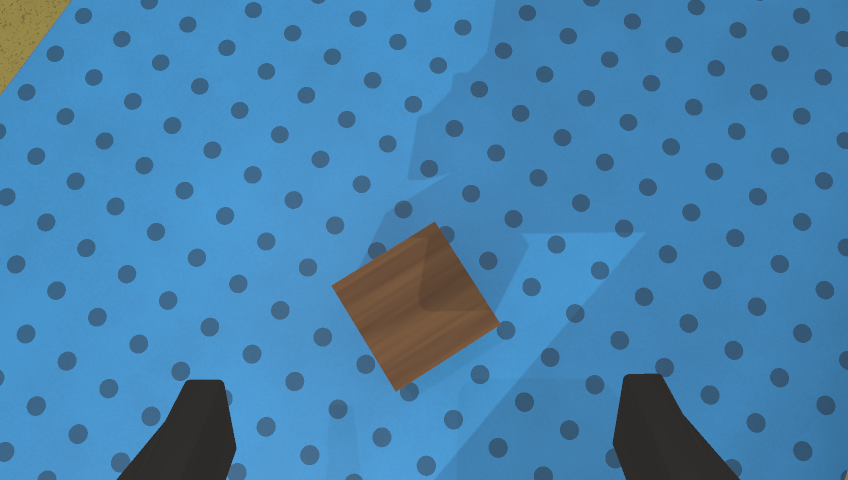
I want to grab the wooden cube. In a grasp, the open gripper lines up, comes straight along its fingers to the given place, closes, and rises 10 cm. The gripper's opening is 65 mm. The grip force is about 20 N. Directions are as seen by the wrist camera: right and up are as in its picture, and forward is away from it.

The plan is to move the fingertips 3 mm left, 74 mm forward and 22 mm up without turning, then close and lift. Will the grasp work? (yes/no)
yes
